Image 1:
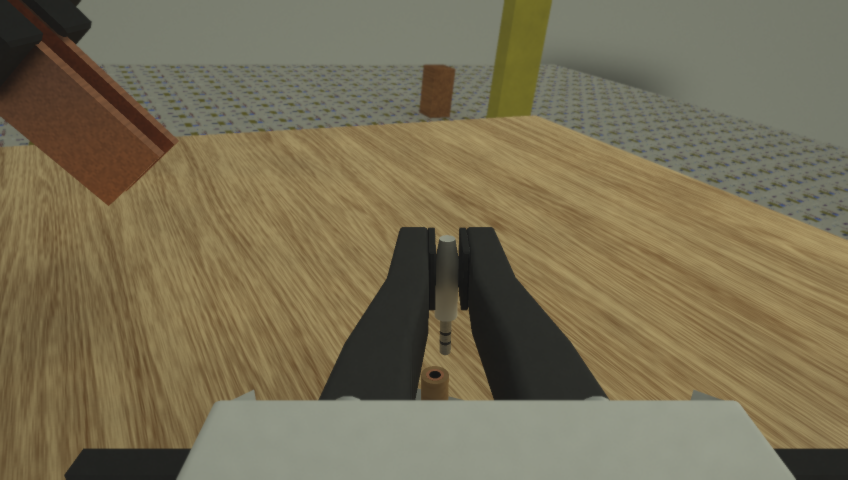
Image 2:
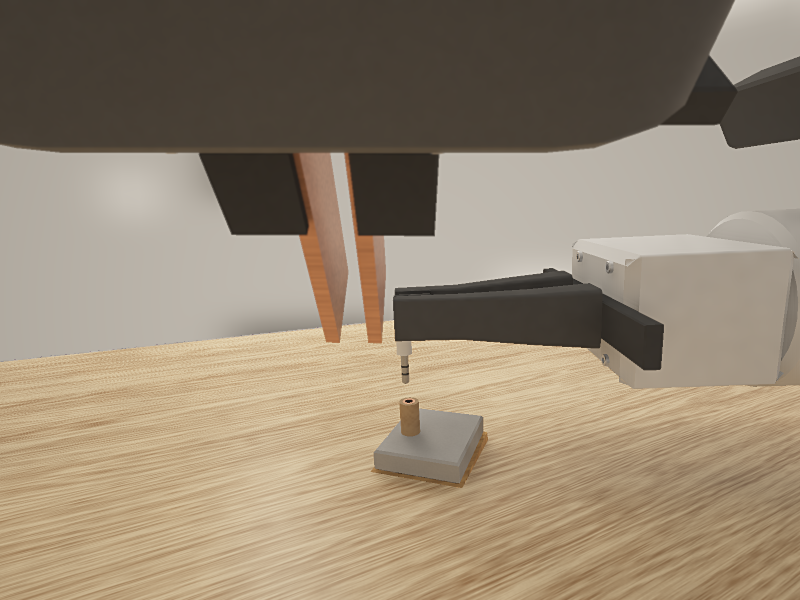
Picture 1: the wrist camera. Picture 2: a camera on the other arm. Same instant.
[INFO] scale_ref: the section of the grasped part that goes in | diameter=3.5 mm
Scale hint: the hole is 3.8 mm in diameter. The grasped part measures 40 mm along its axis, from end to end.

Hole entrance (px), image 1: (435, 374)
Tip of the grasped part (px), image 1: (445, 352)
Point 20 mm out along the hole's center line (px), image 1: (435, 321)
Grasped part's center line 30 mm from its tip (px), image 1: (446, 268)
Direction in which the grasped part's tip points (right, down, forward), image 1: [0.00, 0.90, 0.43]
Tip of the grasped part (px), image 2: (405, 382)
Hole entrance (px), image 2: (408, 401)
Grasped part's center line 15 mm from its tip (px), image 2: (404, 351)
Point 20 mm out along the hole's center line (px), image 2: (406, 359)
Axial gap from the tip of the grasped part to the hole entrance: 7.7 mm
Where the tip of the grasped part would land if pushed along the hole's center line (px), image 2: (406, 398)
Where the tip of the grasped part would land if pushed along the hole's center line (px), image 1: (444, 372)
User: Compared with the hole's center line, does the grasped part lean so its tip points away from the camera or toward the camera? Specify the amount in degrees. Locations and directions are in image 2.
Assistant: Away, 0.3°
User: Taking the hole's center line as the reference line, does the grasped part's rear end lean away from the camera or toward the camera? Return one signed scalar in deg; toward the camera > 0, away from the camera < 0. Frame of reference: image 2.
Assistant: +0.3
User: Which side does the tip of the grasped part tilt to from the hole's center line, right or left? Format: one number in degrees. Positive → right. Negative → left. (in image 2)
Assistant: -0.5
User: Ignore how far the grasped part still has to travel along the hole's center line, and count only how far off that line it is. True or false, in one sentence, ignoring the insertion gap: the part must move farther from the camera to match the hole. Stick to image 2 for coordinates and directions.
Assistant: False, it must not move farther from the camera.
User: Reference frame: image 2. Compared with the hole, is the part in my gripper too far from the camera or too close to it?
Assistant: It's too far from the camera.
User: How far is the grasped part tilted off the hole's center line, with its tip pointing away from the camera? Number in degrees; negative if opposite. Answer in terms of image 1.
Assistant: +0.5
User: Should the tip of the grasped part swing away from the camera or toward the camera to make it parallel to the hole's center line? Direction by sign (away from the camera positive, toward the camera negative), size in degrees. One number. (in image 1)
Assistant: -0.5
